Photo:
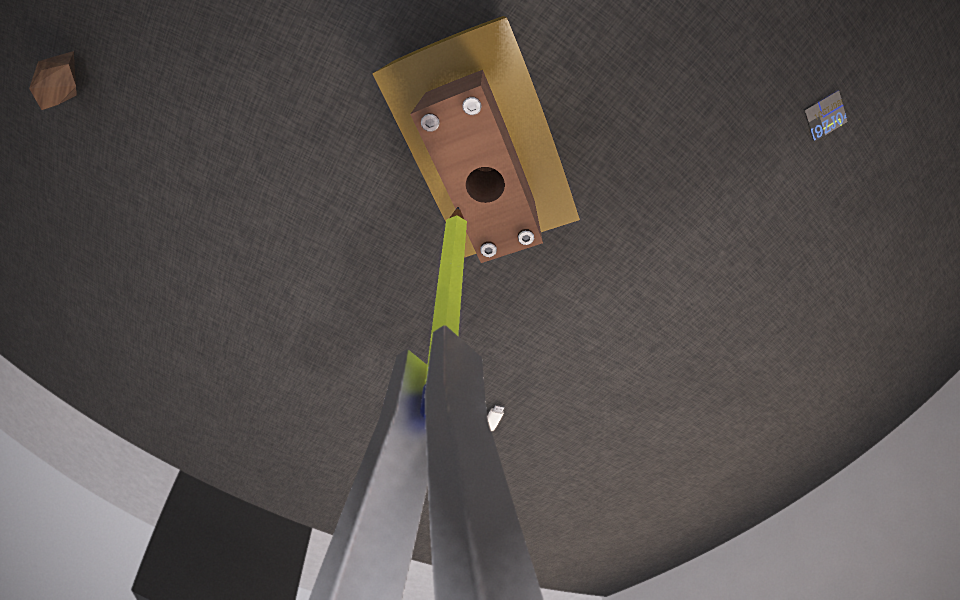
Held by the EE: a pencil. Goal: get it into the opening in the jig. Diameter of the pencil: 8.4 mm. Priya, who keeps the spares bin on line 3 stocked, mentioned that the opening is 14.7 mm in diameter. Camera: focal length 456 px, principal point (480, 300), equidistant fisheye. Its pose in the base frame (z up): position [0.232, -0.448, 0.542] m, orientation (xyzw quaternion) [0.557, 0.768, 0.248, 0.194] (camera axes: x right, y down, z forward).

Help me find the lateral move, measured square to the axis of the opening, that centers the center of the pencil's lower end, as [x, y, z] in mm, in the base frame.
[-10.3, 7.3, 0.0]
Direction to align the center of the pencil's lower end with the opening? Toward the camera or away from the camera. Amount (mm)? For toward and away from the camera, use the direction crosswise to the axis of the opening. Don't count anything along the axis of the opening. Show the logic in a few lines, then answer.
Leading end at (458, 207), opening at (485, 185)
Gap along the axis ≈ 4.1 mm
Pushed straight in, it lands at (458, 203)
Its miss has a component of 20.5 px away from the camera
Scale that way ≈ 2.41 px/mm
Offset = 20.5 / 2.41 = 8.5 mm
Answer: 8.5 mm toward
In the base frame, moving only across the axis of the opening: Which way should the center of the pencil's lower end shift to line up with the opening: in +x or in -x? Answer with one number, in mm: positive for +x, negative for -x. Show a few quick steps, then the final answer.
Move right ≈ 9.3 mm, along [-0.21, 0.98, 0.00]
Move away from the camera ≈ -8.5 mm, along [0.98, 0.21, 0.00]
x: 9.3 × -0.21 + -8.5 × 0.98 = -10.3 mm
Answer: -10.3
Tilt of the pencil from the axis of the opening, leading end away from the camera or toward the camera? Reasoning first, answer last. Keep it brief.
Leading end at (458, 207)
50 mm back along its center line: (448, 303)
If it were straight, that would be at (447, 283)
The difference has a component of 21.0 px away from the camera
At about 2.82 px/mm, that's 21.0 / 2.82 = 7.4 mm
Its tail end leans asin(7.4 / 50) = 9° that way, so its leading end points toward the camera
Answer: toward
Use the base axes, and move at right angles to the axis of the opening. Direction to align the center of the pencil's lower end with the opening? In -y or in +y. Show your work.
Move right ≈ 9.3 mm, along [-0.21, 0.98, 0.00]
Move away from the camera ≈ -8.5 mm, along [0.98, 0.21, 0.00]
y: 9.3 × 0.98 + -8.5 × 0.21 = 7.3 mm
Answer: +y
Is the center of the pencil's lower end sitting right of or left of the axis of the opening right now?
left
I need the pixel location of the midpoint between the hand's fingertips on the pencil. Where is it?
(438, 357)
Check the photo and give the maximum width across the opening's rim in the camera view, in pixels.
39
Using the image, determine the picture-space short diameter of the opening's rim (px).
36
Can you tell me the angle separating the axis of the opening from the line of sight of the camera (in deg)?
22
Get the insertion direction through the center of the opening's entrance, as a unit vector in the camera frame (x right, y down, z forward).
[0.02, -0.60, 0.80]
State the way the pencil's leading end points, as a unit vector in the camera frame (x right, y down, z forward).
[0.02, -0.71, 0.70]
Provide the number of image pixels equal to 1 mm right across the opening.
2.7
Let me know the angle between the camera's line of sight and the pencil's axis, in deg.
34
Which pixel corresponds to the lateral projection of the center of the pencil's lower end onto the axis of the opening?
(485, 189)
